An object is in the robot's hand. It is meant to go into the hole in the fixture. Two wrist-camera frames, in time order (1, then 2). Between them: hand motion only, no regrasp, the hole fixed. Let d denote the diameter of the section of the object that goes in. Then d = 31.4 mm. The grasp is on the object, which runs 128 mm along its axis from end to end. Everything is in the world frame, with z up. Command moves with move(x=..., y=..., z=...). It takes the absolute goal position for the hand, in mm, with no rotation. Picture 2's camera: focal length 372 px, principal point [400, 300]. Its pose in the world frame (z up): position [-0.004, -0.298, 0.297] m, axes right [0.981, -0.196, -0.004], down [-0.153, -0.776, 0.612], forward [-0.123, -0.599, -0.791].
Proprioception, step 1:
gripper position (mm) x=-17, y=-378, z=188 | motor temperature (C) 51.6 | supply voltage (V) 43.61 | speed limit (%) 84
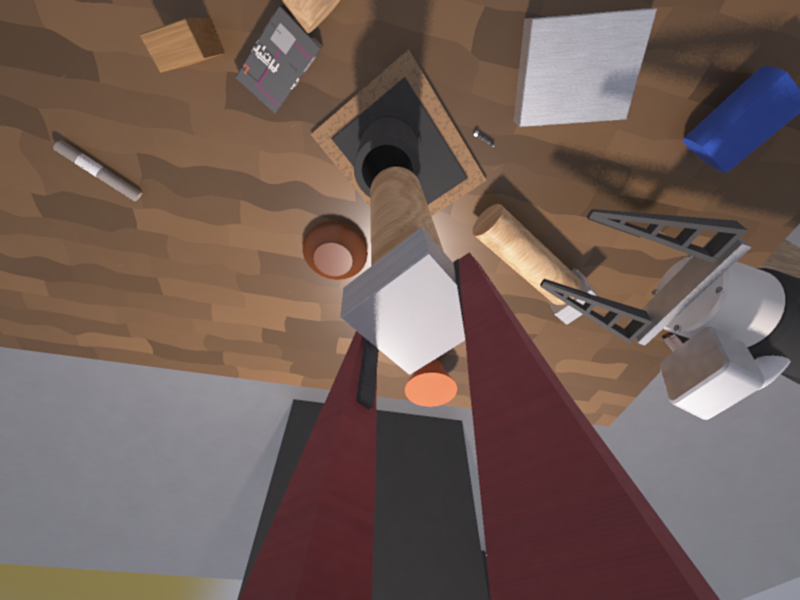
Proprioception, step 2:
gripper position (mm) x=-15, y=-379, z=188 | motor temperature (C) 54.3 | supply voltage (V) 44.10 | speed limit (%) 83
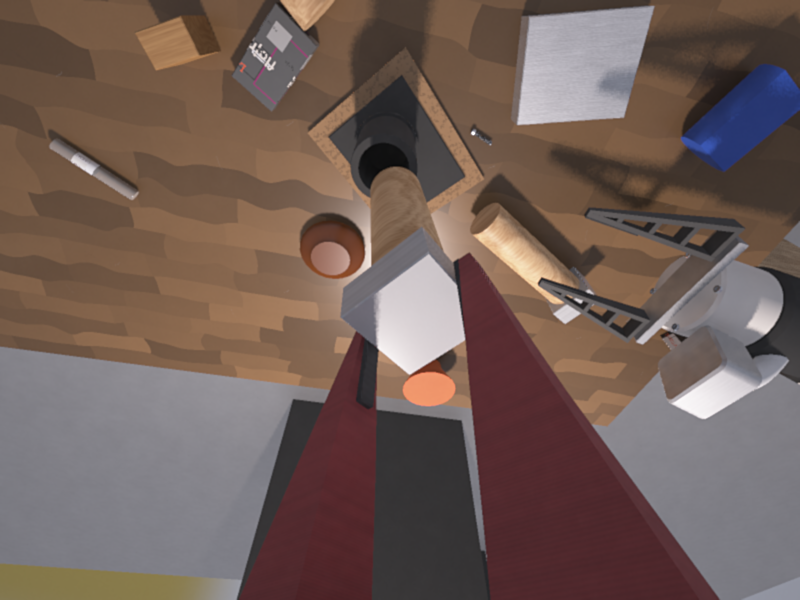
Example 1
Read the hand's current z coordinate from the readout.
188 mm
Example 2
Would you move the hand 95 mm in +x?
move(x=80, y=-379, z=188)
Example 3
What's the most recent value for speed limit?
83%
